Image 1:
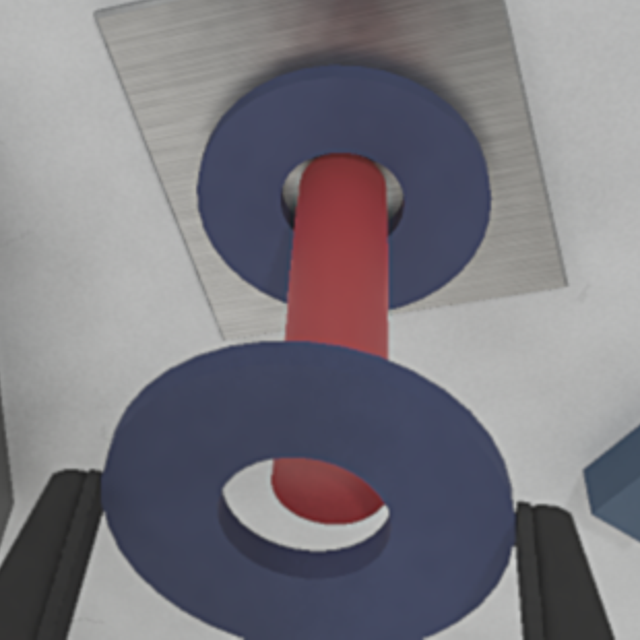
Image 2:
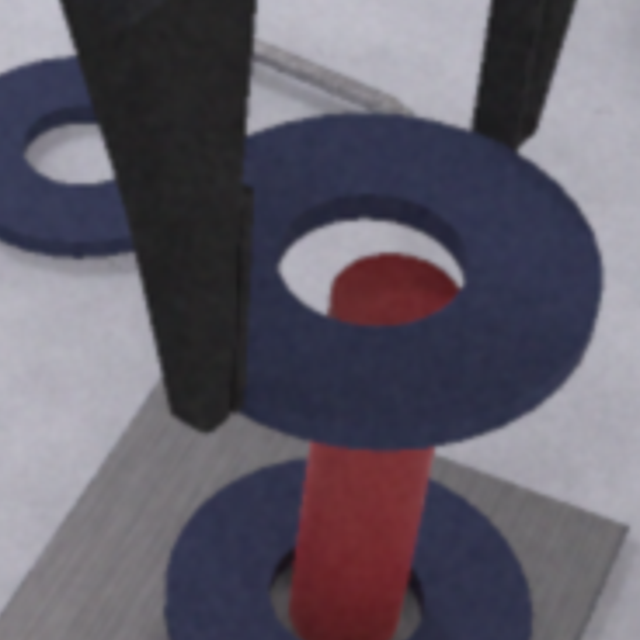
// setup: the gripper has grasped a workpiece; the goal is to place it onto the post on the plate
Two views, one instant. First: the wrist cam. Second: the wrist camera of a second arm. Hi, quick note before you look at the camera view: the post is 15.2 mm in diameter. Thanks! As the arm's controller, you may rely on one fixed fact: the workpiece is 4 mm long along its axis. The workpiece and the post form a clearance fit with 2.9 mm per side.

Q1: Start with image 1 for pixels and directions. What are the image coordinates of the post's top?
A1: [330, 484]
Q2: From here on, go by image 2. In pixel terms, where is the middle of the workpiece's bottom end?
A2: [369, 283]
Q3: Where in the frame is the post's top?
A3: [396, 298]
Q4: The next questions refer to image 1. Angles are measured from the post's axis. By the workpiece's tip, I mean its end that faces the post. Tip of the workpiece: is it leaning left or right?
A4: Right.
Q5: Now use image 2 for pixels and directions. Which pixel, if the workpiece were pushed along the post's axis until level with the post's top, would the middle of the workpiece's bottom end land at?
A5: [366, 302]
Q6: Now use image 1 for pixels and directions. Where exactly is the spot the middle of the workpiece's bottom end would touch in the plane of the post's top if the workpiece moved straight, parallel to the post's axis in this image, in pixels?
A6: [307, 472]
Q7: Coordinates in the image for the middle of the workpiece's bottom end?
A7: [306, 492]
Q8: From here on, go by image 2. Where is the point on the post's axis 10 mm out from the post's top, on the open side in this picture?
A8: [407, 234]
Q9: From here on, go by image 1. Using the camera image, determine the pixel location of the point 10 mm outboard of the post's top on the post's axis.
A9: [327, 554]
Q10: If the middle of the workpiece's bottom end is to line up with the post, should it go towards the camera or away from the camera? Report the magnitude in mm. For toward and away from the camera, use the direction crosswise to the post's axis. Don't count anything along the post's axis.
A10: away, 2 mm
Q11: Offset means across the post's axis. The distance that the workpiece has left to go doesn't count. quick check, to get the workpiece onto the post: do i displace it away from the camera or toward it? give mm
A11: away from the camera, 2 mm
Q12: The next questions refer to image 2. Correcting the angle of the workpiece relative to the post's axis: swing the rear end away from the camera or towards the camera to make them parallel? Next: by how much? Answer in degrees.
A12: away, 1 degree
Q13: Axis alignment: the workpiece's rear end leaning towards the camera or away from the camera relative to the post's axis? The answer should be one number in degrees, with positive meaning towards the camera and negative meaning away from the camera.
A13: 1
